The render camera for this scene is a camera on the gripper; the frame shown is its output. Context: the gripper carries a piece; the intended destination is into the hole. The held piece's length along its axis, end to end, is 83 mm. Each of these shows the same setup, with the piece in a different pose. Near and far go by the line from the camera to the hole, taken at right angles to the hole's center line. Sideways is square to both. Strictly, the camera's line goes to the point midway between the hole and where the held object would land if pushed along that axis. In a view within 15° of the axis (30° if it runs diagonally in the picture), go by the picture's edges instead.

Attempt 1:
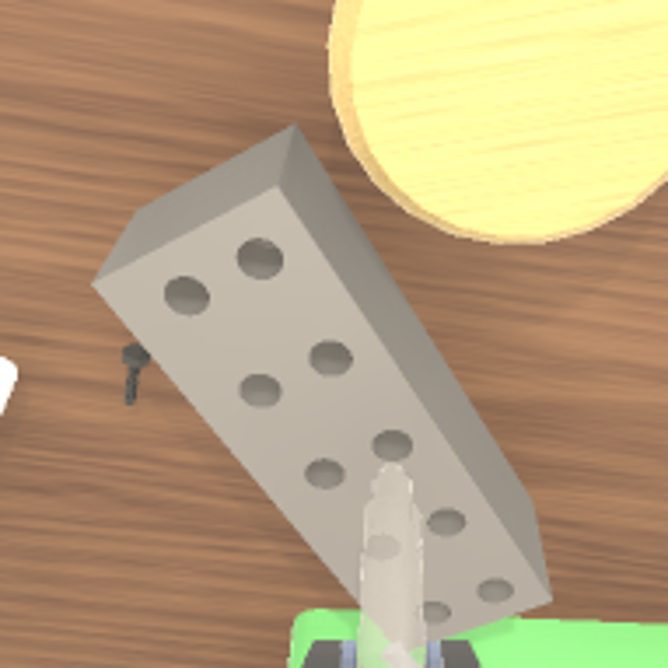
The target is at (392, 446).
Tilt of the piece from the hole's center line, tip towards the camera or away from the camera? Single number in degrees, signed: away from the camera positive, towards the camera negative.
0

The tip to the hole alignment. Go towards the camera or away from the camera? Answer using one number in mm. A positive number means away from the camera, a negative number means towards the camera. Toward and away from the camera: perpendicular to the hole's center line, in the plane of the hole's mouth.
0.0

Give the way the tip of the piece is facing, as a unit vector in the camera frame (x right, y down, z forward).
[0.01, -0.51, 0.86]

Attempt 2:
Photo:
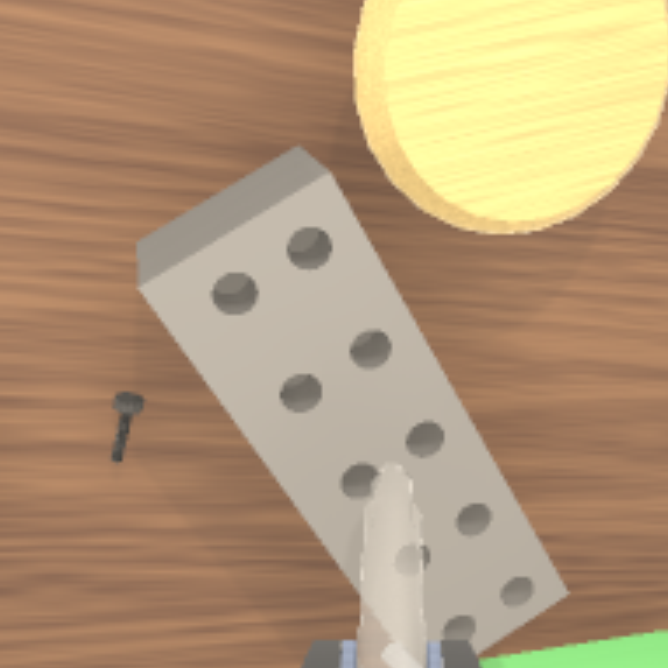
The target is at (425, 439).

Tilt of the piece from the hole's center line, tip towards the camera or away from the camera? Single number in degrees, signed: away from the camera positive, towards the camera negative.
-3

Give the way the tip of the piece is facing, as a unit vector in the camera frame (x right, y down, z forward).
[0.01, -0.51, 0.86]

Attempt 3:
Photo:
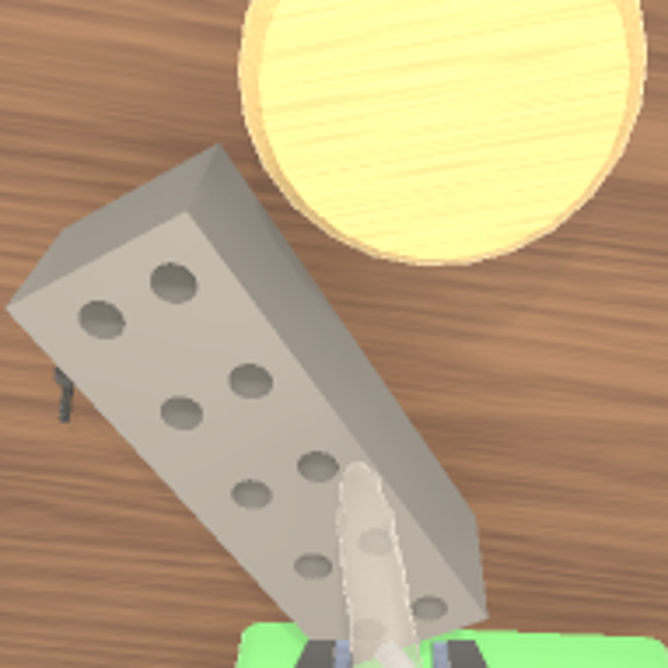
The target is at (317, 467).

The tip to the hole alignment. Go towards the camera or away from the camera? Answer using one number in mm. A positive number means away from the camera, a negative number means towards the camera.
5.1

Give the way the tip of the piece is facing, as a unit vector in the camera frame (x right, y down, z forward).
[-0.13, -0.52, 0.85]

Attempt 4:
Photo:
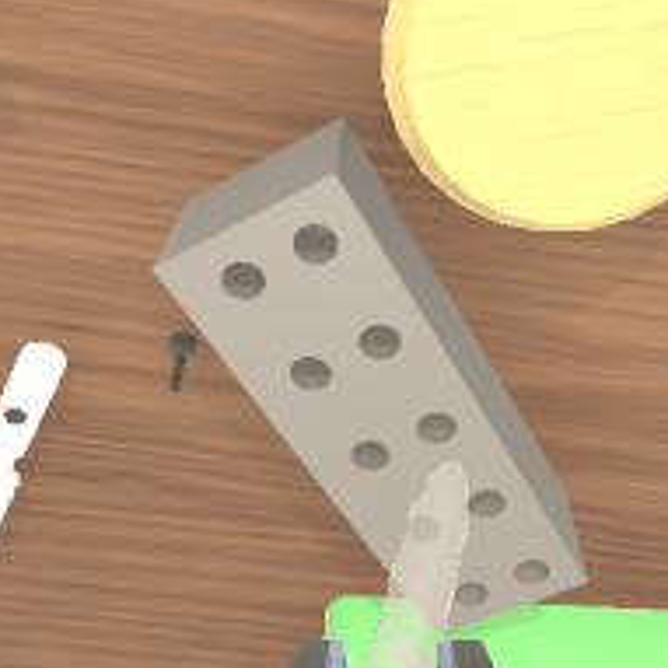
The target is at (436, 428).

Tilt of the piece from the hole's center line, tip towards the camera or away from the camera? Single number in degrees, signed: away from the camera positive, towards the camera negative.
-2

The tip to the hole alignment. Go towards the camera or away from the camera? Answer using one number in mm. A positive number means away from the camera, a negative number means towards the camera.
2.1

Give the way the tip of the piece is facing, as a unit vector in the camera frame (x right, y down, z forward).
[0.25, -0.53, 0.81]

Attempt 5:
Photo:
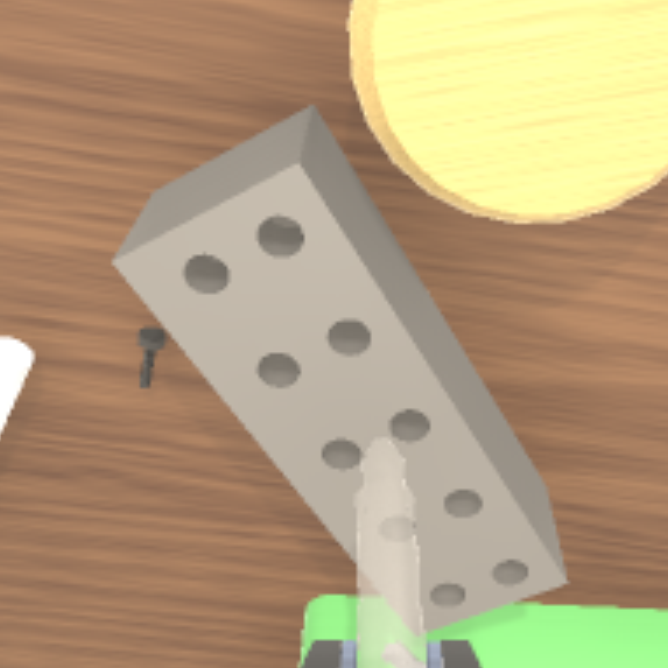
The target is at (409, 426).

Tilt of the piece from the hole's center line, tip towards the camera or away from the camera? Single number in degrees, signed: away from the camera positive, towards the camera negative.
-11

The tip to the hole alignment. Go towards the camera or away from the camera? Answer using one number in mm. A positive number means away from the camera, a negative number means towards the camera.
4.8

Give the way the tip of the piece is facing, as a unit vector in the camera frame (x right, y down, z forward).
[-0.04, -0.66, 0.75]

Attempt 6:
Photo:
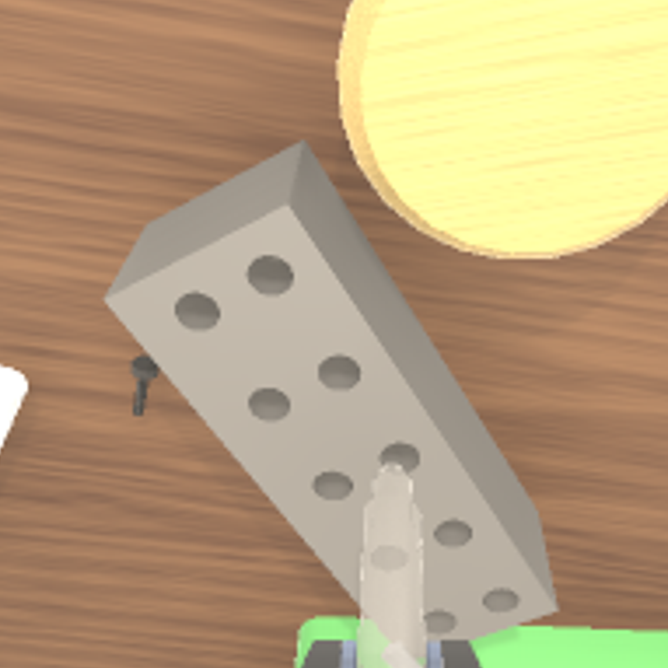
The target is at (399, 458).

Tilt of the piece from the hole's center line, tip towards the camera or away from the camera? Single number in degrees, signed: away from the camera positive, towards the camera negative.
0

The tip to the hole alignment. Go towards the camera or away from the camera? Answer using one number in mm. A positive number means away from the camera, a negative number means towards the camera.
3.9

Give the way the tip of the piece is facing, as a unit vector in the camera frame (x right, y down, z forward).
[0.01, -0.51, 0.86]

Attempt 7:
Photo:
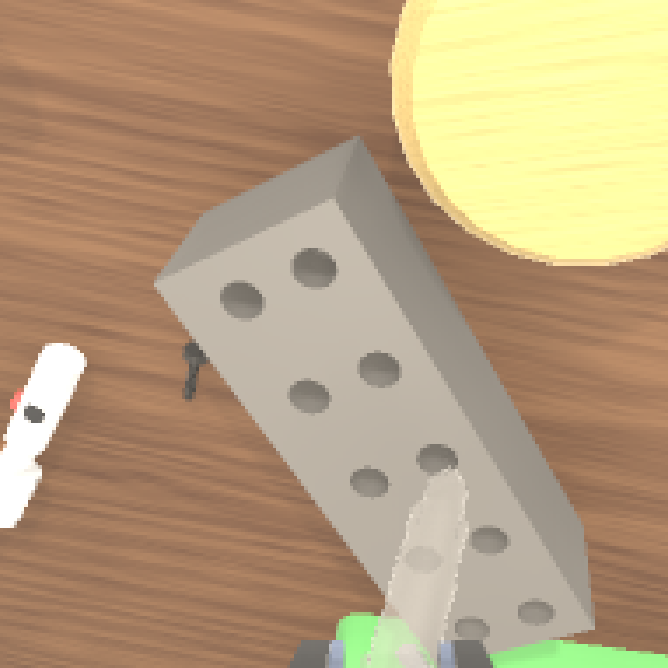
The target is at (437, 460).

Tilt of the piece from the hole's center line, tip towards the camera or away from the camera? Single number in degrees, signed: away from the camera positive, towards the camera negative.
0

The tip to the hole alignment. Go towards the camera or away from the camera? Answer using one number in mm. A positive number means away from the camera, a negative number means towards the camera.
3.1

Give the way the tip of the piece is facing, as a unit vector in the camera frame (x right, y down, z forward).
[0.24, -0.49, 0.84]

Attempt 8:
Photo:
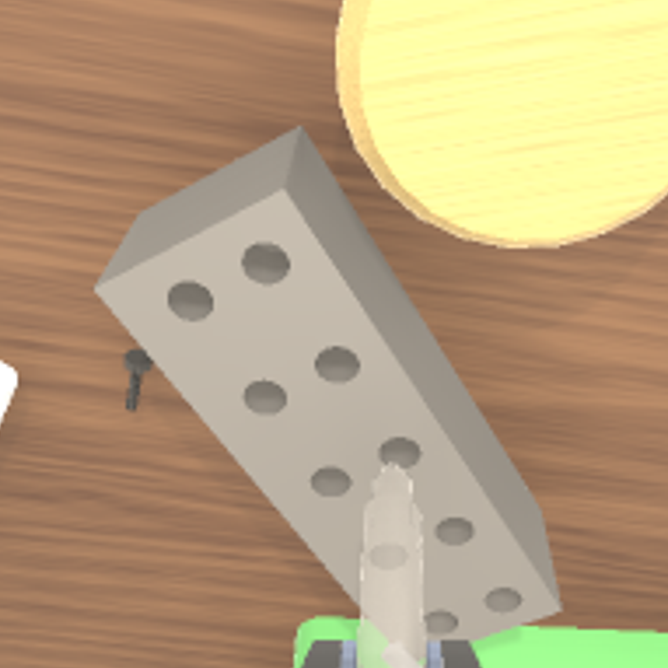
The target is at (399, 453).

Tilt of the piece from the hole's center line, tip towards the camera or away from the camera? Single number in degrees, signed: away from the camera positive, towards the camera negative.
0

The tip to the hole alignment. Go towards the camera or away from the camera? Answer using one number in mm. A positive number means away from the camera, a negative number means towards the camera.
-1.0

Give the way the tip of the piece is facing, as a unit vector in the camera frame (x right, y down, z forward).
[0.01, -0.50, 0.86]
